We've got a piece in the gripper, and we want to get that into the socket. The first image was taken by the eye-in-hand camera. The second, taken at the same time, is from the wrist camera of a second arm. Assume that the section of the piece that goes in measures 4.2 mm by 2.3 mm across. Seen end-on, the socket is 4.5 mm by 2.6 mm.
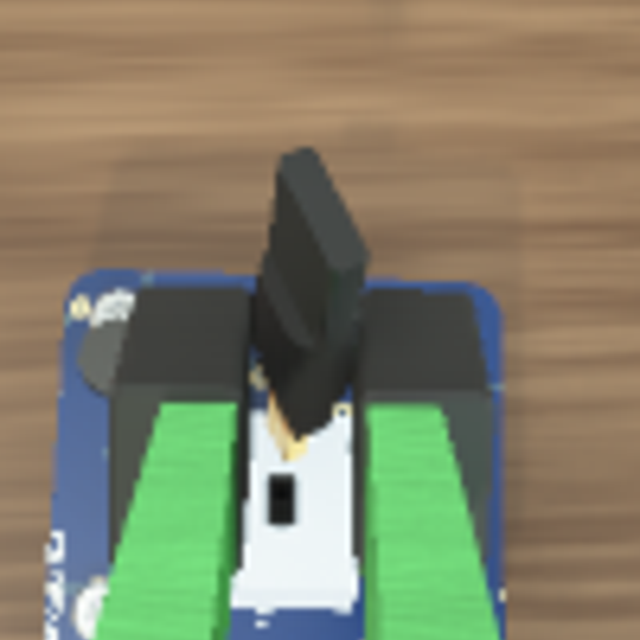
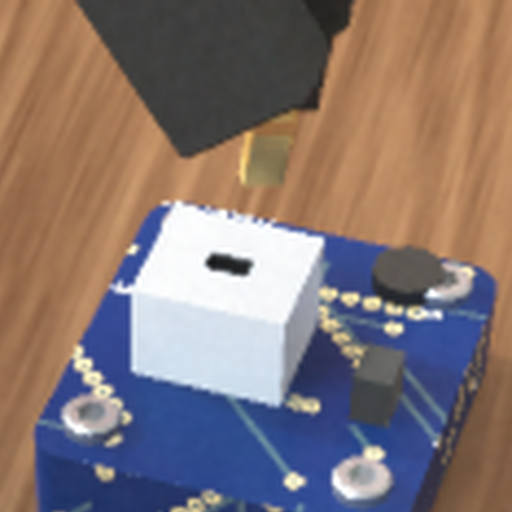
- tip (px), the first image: [286, 439]
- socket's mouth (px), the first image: [281, 499]
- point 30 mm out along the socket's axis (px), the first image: [294, 416]
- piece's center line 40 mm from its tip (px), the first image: [320, 228]
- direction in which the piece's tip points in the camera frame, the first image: [-0.08, 0.44, 0.89]
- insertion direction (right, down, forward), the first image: [-0.05, 0.32, 0.94]
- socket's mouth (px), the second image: [228, 264]
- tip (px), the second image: [261, 178]
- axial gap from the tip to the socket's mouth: 10.9 mm
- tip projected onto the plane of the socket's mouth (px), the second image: [256, 270]
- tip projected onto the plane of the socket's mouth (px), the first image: [282, 468]
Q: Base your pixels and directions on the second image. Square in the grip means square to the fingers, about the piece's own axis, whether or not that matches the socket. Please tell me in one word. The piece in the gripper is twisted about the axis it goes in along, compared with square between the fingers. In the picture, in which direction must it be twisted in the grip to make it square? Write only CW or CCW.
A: CW
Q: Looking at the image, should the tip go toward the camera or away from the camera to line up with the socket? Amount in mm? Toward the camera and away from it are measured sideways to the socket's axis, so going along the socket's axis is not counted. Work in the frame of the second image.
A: away, 0.8 mm
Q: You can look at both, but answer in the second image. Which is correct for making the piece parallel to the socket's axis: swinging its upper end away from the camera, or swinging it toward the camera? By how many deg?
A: away, 3°
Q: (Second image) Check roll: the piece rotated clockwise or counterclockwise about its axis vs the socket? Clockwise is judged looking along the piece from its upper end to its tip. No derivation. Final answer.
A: counterclockwise
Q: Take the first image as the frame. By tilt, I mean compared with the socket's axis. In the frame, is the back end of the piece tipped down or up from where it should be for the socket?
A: up
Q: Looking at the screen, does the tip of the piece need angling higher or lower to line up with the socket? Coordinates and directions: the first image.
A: Higher
